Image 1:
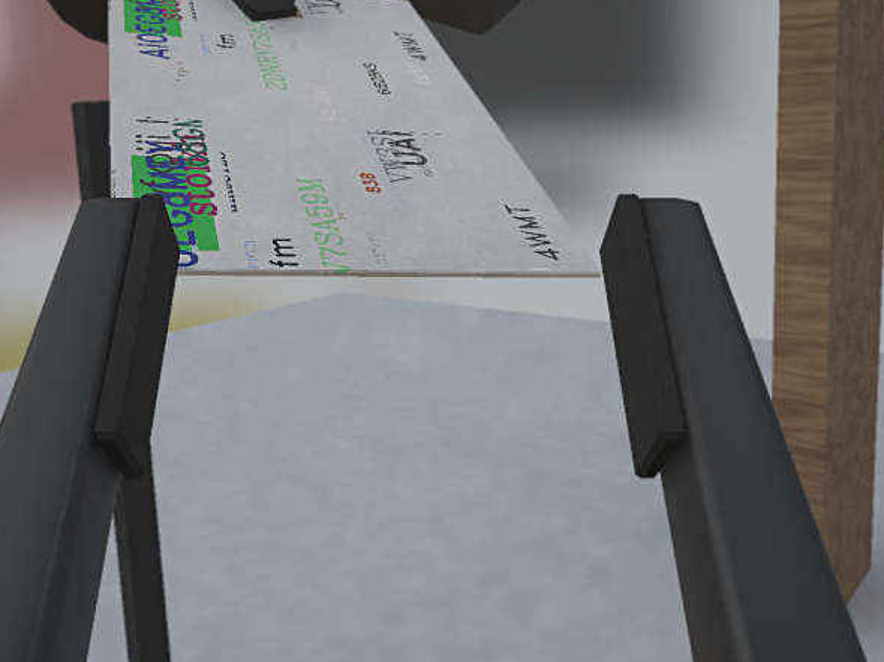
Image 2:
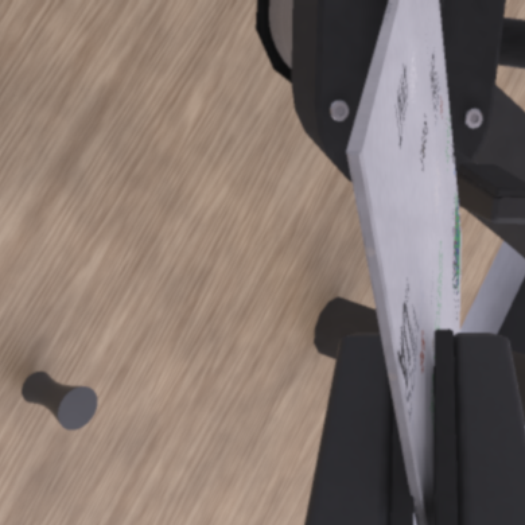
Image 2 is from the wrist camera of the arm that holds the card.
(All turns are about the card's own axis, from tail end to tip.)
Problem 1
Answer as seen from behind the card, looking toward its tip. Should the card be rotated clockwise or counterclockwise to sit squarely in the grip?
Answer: clockwise
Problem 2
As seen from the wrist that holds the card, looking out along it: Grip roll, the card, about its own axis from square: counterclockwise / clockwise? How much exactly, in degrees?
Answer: counterclockwise, 7°
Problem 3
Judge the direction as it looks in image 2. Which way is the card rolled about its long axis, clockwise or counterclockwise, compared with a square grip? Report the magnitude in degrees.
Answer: counterclockwise, 7°
